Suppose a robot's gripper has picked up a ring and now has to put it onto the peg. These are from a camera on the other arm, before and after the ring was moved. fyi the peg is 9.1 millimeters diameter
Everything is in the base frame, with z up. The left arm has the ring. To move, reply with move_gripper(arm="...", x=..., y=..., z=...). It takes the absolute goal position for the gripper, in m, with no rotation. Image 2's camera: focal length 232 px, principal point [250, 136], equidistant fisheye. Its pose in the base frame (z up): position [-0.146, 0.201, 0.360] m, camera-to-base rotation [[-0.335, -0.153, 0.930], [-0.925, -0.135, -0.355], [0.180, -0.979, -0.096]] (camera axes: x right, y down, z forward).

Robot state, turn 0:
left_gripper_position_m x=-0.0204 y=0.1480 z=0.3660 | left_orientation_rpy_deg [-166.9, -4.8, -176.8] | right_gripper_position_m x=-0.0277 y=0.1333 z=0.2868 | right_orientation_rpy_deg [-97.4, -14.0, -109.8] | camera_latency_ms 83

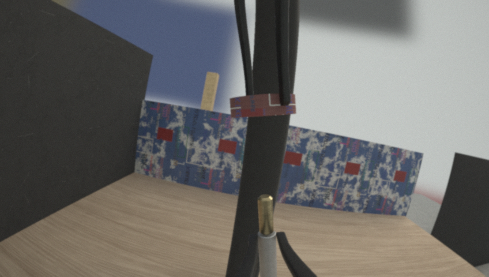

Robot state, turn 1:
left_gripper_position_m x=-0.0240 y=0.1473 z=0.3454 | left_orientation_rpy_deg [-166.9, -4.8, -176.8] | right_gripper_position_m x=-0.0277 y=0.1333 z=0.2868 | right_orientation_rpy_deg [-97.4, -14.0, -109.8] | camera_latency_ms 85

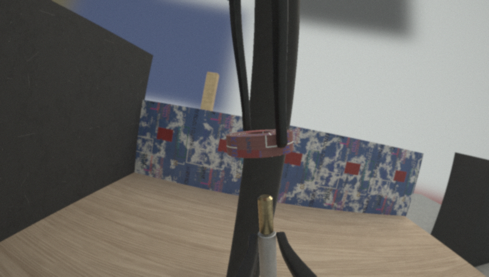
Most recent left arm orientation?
[-166.9, -4.8, -176.8]
